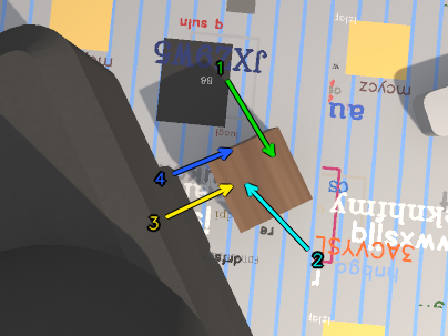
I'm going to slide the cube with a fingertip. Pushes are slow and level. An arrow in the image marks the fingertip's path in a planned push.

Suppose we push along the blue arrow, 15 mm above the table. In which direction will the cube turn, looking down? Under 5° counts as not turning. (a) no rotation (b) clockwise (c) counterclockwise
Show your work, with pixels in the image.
The push goes from [174, 173] to [229, 150].
In the image, it goes mostly right.
The center of mass is at [255, 176].
The push's line passes above the center of mass.
Pushing right, above the center of mass, turns it clockwise.
Answer: b
